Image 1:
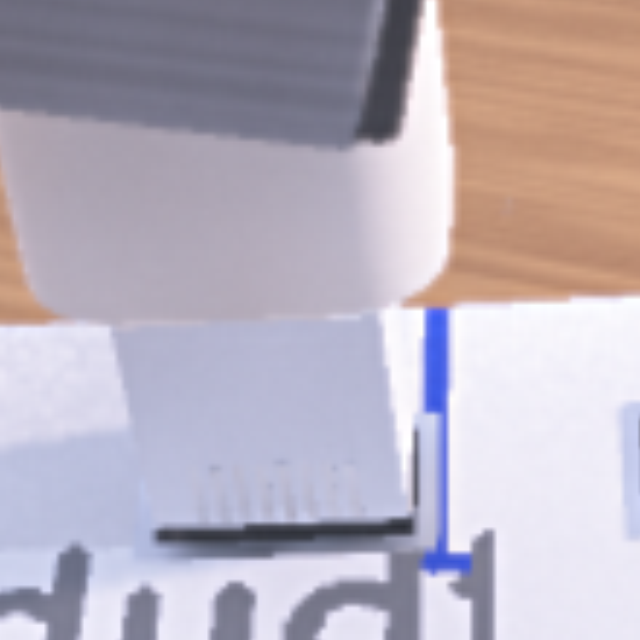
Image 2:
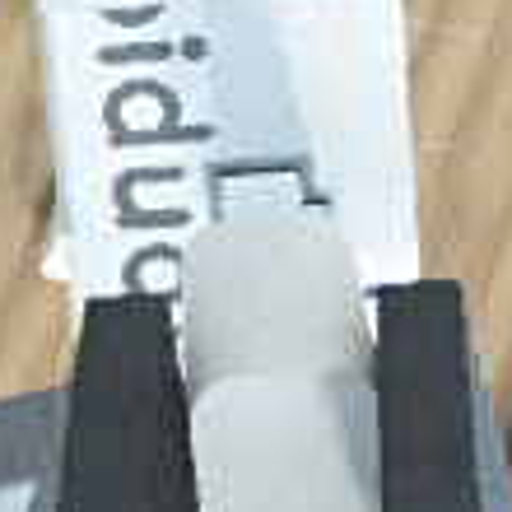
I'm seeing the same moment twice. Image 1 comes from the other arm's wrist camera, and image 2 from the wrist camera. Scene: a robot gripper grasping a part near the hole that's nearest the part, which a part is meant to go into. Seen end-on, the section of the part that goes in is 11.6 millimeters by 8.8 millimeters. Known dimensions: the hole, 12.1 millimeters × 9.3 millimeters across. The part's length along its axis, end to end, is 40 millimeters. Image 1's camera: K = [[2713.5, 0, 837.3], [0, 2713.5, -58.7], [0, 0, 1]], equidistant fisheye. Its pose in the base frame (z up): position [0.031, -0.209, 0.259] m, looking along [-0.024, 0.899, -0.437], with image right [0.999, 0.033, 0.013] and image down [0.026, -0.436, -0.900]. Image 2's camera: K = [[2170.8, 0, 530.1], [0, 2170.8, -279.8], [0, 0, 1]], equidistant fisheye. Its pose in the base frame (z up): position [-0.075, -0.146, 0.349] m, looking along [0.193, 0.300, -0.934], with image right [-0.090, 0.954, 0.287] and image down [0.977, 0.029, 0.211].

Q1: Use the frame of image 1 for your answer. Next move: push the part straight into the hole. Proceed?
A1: Yes. It's lined up and straight, so slide it straight in.
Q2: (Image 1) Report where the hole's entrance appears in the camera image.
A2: [288, 486]
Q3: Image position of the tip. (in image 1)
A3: [286, 476]
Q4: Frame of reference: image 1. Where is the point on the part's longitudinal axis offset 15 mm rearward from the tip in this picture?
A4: [242, 223]
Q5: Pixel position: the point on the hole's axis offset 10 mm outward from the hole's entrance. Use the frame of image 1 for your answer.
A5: [259, 324]
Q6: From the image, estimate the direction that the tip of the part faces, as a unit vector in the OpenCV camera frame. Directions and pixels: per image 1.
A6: [0.00, 0.83, 0.55]
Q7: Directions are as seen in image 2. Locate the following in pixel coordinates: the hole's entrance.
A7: [264, 231]
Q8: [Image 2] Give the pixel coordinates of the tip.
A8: [264, 235]
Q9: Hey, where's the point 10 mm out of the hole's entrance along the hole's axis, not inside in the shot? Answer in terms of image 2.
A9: [270, 283]
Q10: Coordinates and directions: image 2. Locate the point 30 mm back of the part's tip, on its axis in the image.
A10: [283, 408]
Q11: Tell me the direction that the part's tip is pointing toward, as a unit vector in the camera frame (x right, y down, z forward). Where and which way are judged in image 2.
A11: [-0.16, -0.20, 0.97]
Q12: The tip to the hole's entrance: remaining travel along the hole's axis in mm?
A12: 0.7 mm
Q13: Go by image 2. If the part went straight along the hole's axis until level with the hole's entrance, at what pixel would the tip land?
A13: [264, 231]
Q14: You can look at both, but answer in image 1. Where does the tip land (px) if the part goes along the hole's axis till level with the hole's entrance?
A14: [288, 486]
